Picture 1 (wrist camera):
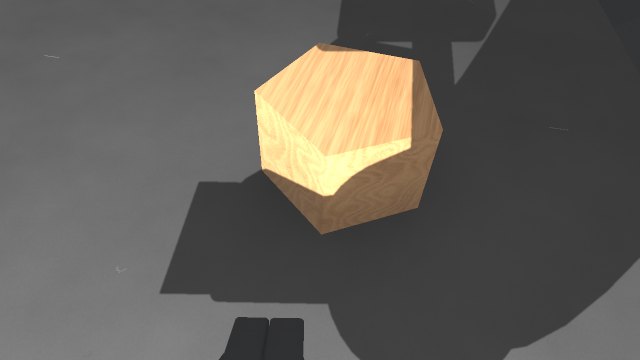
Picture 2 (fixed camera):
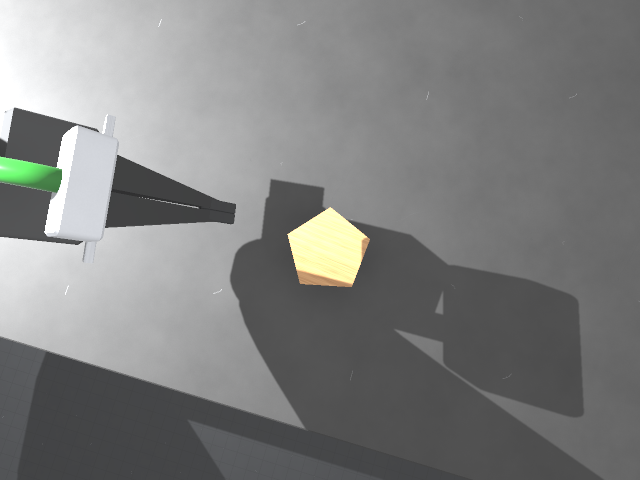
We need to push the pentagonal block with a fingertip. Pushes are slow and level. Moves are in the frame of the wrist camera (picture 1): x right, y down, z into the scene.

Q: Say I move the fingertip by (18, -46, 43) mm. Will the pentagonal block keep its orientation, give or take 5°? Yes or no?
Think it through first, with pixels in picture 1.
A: The push goes from (269, 330) to (332, 165).
In picture 1, it goes mostly up.
The center of mass is at (347, 134). Projected to the push's height, it's at (349, 121).
The push's line passes through the center of mass.
Pushing up, through the center of mass, slides it with almost no turn.
Answer: Yes

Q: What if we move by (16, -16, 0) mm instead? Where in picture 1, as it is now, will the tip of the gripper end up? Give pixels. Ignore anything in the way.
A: (329, 272)
